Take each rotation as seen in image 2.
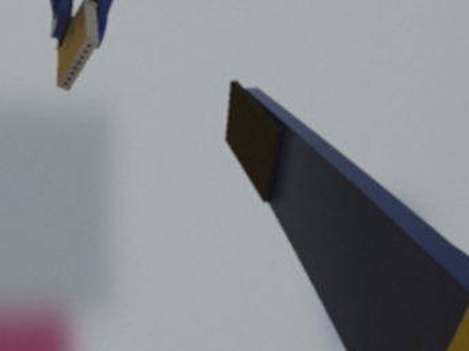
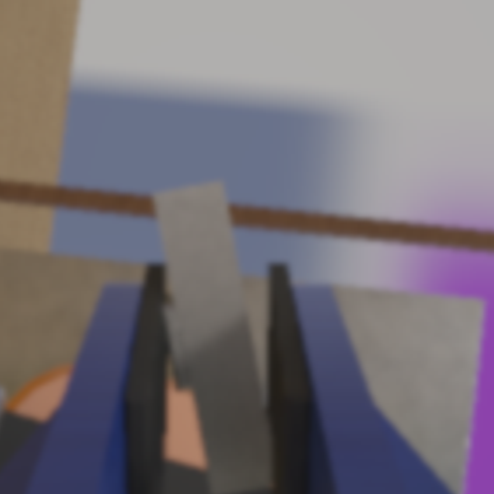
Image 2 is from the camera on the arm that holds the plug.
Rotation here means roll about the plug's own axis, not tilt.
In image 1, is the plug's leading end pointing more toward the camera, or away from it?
Toward
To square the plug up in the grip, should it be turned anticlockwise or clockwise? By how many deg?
Clockwise, 10.8 deg
